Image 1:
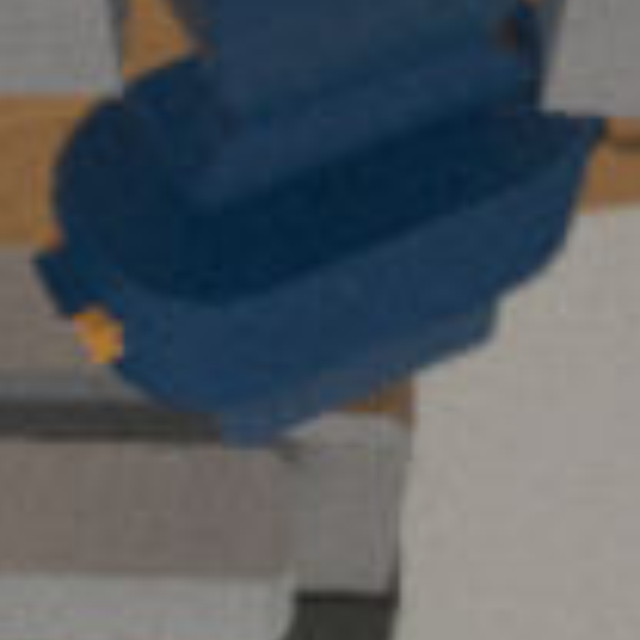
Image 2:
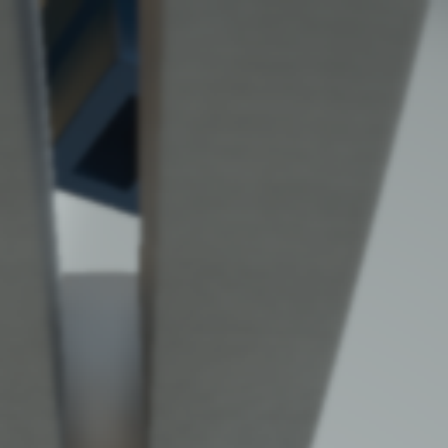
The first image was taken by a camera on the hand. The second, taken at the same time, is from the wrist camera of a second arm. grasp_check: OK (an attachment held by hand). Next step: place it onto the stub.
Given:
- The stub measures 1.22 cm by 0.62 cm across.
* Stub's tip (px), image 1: [335, 395]
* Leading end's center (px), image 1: [322, 315]
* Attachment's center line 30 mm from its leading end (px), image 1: [330, 76]
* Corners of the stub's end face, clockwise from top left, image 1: [276, 374], [395, 379], [394, 416], [274, 411]
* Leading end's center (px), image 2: [128, 145]
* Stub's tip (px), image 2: [100, 303]
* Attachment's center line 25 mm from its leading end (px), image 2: [119, 14]
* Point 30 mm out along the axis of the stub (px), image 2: [93, 103]
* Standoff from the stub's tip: 0.0214 m
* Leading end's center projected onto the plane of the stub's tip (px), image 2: [137, 295]
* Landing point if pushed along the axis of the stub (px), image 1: [319, 433]

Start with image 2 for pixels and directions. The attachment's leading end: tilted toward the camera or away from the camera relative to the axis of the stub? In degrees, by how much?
0°

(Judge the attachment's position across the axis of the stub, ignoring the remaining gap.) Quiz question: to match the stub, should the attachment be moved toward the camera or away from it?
Away from it

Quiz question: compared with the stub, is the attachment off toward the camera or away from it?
Toward it

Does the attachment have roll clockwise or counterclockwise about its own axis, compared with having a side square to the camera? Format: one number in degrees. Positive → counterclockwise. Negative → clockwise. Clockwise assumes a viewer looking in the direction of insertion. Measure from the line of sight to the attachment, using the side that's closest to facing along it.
+31

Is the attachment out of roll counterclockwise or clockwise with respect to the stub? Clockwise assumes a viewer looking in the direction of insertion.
Counterclockwise

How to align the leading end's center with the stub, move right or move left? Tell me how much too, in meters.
Left, 0.0033 m
